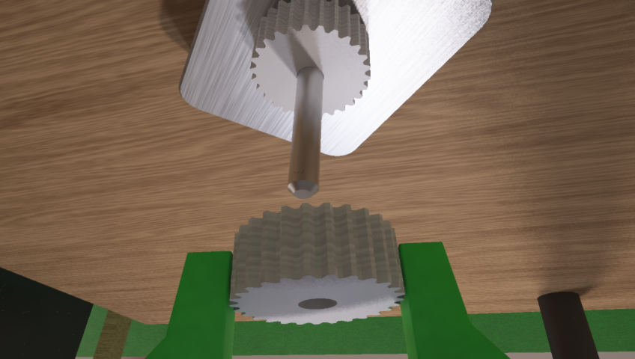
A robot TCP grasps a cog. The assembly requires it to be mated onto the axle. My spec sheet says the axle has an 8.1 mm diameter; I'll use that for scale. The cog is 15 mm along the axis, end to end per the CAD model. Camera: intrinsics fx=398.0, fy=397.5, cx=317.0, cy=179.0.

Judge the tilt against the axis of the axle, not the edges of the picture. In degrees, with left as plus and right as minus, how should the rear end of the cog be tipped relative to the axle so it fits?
+4.3°

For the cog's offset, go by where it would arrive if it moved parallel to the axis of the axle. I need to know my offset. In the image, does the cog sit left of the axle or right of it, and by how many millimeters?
Right of it, 3.6 mm

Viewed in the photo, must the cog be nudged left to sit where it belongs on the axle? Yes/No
Yes
